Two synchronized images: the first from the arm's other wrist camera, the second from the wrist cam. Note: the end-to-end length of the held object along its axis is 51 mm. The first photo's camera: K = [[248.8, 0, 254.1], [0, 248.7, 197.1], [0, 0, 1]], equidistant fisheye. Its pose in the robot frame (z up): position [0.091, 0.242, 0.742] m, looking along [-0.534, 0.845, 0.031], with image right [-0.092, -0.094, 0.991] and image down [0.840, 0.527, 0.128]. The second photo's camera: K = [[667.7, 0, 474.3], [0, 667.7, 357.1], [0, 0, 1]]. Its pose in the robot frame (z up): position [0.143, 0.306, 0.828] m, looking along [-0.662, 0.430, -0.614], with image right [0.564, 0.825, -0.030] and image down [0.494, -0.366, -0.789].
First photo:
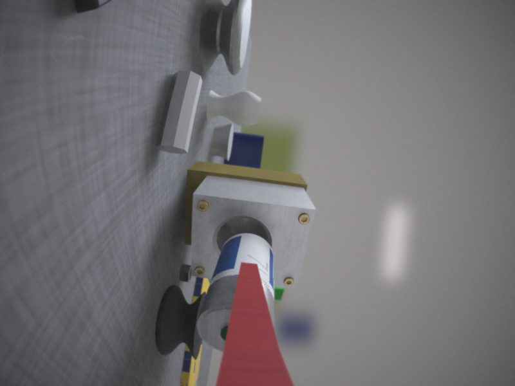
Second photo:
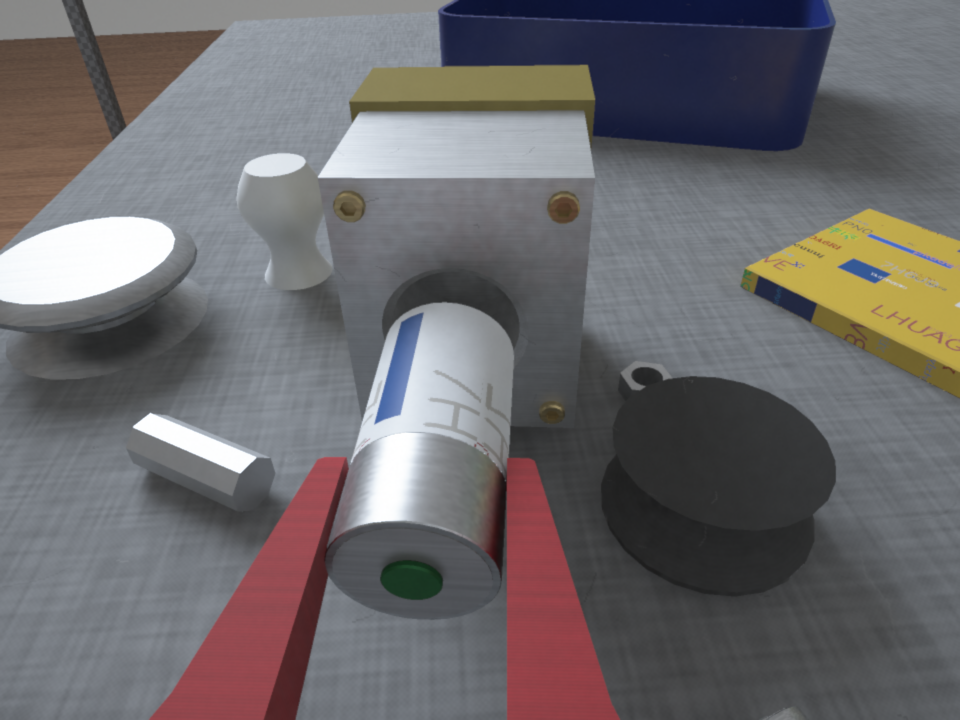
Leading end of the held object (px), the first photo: (247, 256)
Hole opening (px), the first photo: (242, 243)
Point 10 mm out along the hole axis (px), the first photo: (240, 252)
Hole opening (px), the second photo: (454, 332)
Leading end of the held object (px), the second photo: (449, 353)
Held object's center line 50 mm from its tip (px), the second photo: (412, 576)
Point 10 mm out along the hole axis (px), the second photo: (450, 360)
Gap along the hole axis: 11.9 mm
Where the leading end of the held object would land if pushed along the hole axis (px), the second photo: (455, 320)
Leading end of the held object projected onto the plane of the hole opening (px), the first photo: (248, 244)
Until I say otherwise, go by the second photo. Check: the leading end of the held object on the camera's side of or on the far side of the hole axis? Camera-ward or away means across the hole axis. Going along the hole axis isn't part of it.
Camera's side
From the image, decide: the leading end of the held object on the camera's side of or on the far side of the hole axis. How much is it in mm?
Camera's side, 3.2 mm
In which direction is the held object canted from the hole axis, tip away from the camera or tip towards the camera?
Towards
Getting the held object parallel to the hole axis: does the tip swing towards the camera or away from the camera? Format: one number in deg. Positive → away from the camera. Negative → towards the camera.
3
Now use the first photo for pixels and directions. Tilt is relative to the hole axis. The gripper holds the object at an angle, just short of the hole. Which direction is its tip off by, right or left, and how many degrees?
Right, 3 degrees
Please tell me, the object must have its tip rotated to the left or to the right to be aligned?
To the left.
